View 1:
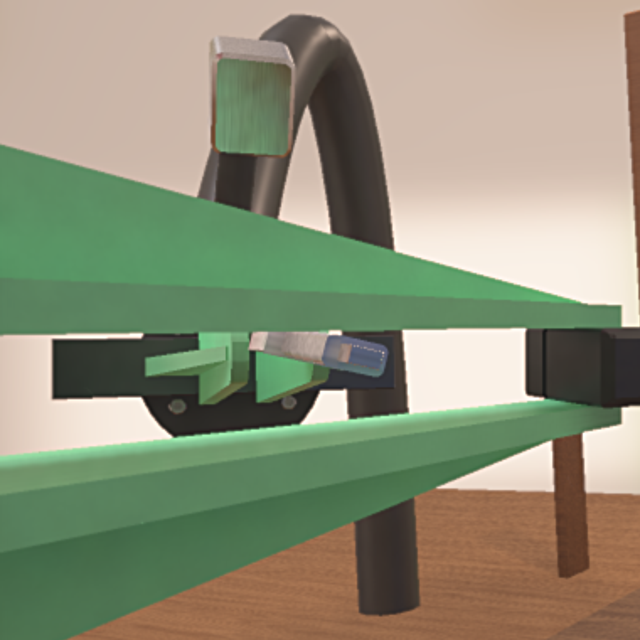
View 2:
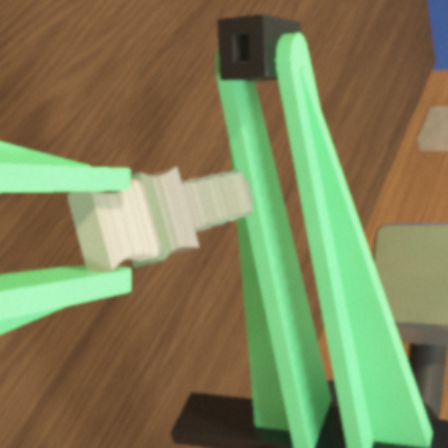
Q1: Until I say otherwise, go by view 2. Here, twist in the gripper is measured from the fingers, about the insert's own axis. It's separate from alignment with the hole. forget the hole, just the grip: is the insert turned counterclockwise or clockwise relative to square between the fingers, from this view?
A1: counterclockwise
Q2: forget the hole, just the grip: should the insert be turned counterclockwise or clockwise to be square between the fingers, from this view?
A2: clockwise
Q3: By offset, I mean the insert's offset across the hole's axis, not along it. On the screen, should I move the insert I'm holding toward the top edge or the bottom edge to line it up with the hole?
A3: top
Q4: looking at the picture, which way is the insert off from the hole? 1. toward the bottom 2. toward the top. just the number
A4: 1
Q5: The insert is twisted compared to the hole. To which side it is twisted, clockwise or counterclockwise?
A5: Counterclockwise
